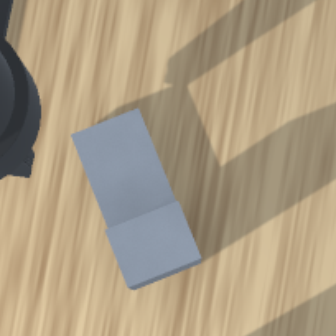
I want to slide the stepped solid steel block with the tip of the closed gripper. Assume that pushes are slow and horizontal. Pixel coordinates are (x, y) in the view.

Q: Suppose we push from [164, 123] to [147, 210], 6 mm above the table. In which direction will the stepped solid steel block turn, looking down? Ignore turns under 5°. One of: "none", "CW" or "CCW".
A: CCW
